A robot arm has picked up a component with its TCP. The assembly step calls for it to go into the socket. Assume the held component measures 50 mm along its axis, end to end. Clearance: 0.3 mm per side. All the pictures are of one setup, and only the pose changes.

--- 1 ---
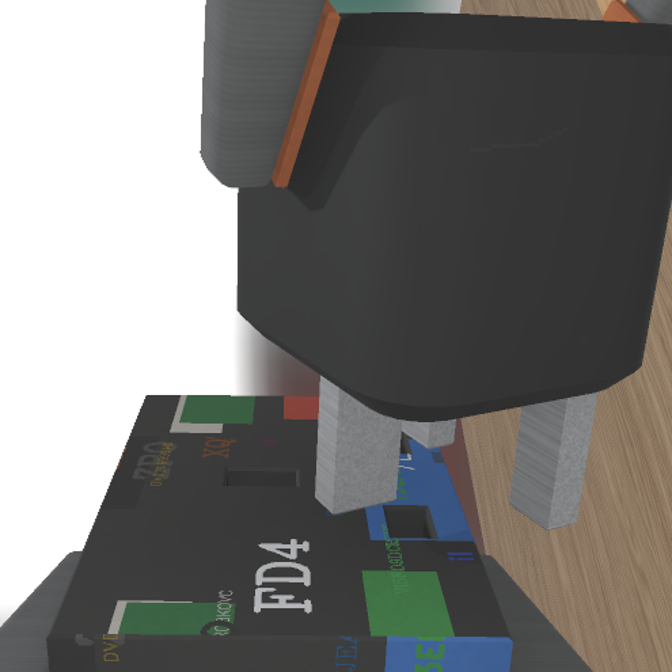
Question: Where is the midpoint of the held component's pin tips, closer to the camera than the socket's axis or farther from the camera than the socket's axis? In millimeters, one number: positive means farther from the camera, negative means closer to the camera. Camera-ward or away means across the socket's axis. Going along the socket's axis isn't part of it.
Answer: -8
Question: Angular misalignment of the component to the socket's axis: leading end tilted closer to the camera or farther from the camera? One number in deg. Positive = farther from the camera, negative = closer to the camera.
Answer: +1

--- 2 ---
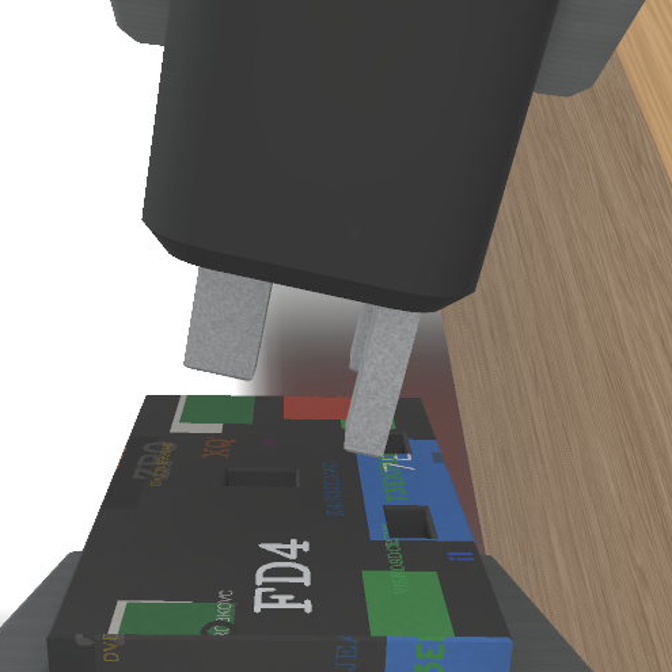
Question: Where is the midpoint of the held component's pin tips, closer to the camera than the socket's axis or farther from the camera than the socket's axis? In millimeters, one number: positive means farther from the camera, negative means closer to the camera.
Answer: -3
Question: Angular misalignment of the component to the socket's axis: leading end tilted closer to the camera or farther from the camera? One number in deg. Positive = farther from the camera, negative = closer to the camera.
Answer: +3

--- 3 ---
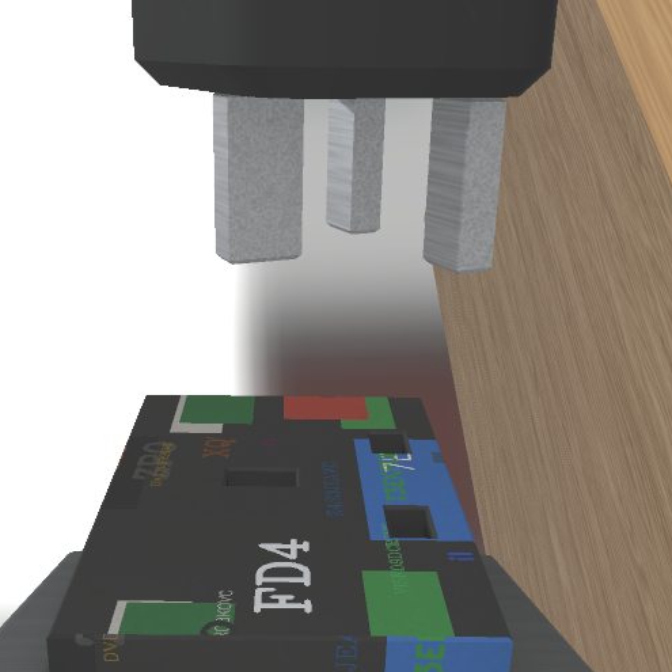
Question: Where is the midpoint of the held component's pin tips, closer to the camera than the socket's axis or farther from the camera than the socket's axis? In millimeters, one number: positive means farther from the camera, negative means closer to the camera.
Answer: -6
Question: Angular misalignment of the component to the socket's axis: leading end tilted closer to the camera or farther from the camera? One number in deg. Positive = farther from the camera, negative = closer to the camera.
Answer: 0

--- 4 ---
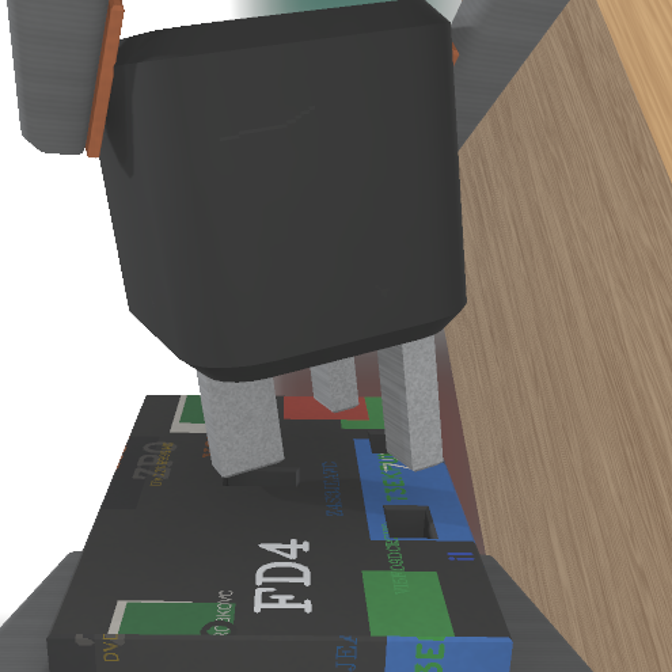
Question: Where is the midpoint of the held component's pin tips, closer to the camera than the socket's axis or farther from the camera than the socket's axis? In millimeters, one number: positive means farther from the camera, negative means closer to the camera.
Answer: +2
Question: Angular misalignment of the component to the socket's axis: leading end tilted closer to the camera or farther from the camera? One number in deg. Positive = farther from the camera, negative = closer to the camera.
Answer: 0

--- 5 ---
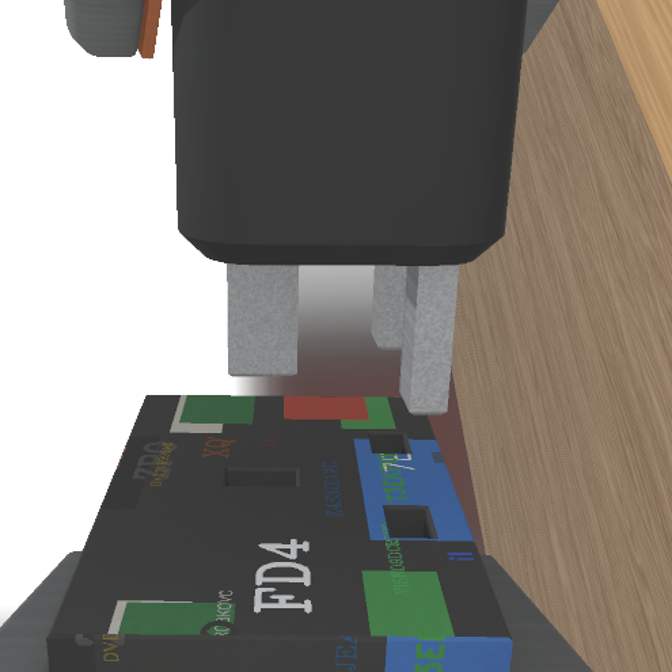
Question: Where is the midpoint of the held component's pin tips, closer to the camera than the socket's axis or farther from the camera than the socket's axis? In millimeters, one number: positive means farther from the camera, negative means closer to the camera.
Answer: 0
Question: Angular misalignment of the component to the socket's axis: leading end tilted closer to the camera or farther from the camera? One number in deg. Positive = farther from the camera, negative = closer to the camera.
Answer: 0
